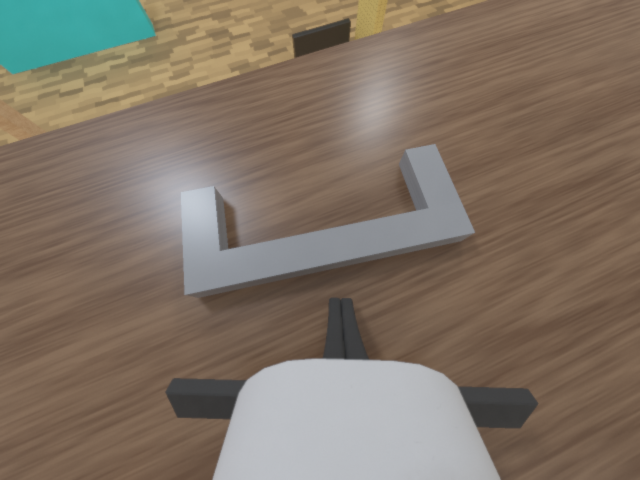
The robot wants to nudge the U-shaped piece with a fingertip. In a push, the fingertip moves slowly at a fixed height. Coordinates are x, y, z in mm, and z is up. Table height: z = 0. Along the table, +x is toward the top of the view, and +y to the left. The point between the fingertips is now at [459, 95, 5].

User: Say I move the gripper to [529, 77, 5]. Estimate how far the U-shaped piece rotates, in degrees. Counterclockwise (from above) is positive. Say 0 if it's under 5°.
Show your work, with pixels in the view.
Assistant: The push goes from [340, 301] to [364, 193].
In the view, it goes mostly up.
The center of mass is at [326, 232].
The push's line passes right of the center of mass.
Pushing up, right of the center of mass, turns it counterclockwise.
Answer: 25
